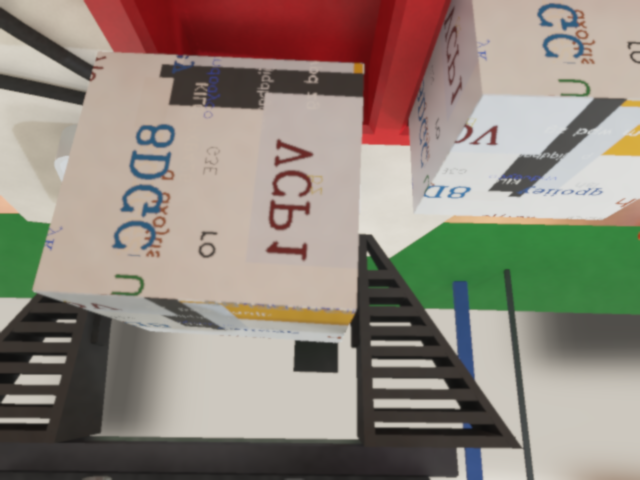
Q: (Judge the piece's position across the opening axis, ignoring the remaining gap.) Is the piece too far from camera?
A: Yes
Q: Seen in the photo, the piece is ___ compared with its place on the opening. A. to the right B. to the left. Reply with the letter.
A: B
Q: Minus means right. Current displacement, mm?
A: 4 mm
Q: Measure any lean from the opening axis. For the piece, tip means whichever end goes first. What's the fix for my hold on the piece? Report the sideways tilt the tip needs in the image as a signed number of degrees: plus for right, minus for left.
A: -2°
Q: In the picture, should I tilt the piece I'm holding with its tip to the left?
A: Yes
